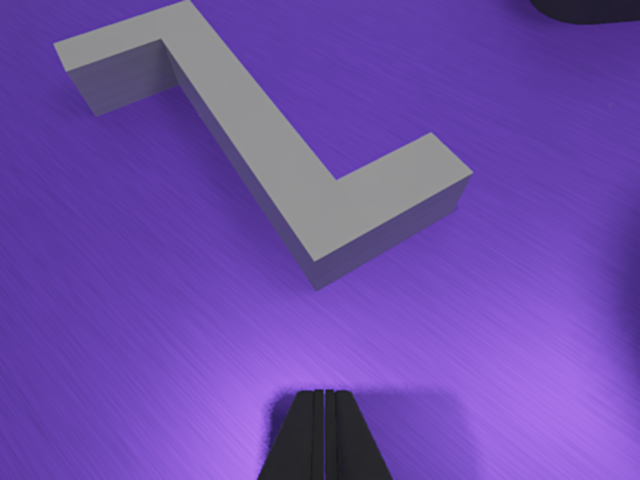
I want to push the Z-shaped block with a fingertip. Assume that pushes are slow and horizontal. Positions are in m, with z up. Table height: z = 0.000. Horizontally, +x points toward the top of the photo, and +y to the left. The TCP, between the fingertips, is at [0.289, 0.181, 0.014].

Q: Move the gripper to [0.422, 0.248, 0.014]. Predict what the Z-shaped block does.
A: It slides along with almost no turn.

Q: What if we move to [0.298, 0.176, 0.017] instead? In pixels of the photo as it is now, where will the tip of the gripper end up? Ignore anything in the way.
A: [343, 360]
